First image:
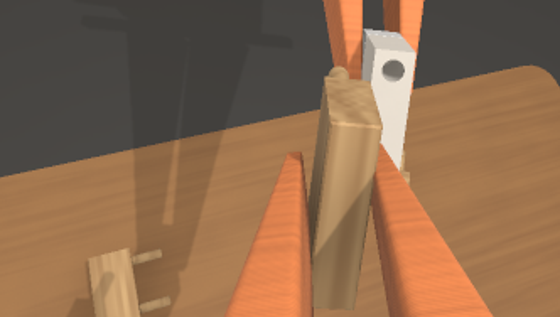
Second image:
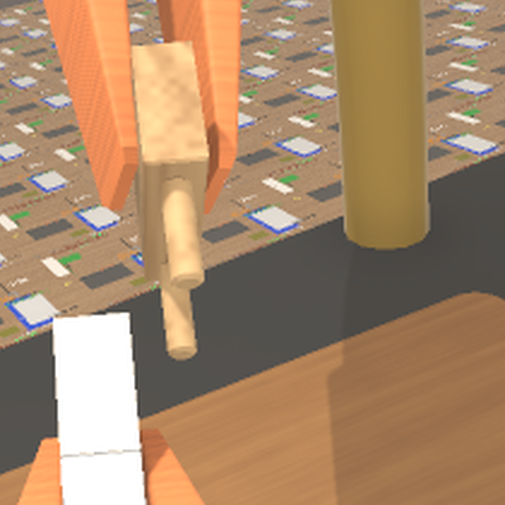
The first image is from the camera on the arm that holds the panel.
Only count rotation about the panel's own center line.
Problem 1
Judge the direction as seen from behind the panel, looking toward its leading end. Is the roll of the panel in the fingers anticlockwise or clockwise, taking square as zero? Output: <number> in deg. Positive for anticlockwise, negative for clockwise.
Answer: -12.5
